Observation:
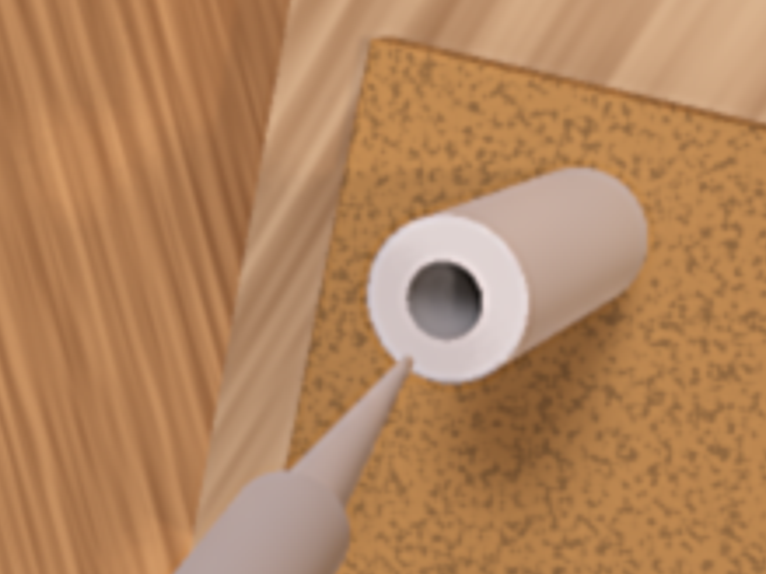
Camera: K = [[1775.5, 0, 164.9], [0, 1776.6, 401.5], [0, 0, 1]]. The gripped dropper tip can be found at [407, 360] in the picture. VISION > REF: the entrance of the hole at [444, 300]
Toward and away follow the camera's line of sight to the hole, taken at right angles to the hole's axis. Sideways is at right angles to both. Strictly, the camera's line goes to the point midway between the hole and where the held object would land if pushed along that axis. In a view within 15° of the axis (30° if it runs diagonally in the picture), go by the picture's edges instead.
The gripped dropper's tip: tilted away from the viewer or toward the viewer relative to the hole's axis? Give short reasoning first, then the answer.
Tip at [407, 360]
50 mm back along its center line: [279, 543]
If it were straight, that would be at [171, 485]
The difference has a component of 63.7 px toward the viewer
At about 10.76 px/mm, that's 63.7 / 10.76 = 5.9 mm
Its rear end leans asin(5.9 / 50) = 7° that way, so its tip points away from the viewer
=> Away

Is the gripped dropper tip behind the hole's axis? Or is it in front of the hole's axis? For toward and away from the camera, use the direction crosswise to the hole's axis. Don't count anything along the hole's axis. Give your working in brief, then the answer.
Tip at [407, 360], hole at [444, 300]
Gap along the axis ≈ 18.5 mm
Pushed straight in, it lands at [469, 328]
Its miss has a component of 9.7 px toward the viewer
Scale that way ≈ 8.34 px/mm
Offset = 9.7 / 8.34 = 1.2 mm
=> In front

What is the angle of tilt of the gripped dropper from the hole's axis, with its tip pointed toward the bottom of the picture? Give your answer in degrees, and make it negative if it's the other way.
-9

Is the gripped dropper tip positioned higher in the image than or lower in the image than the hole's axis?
Lower
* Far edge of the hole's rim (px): [411, 317]
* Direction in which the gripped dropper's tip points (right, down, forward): [0.32, -0.31, 0.90]
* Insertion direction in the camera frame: [0.49, -0.22, 0.84]
